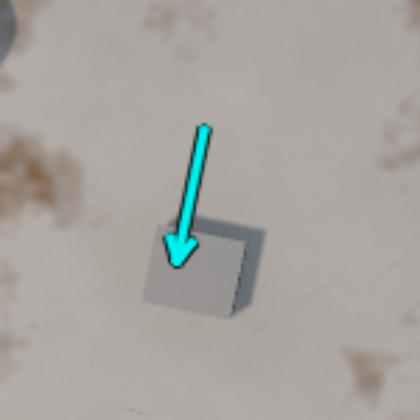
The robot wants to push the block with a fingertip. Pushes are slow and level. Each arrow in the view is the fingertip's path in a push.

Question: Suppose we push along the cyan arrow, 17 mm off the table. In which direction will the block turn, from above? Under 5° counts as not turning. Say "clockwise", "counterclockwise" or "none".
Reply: counterclockwise
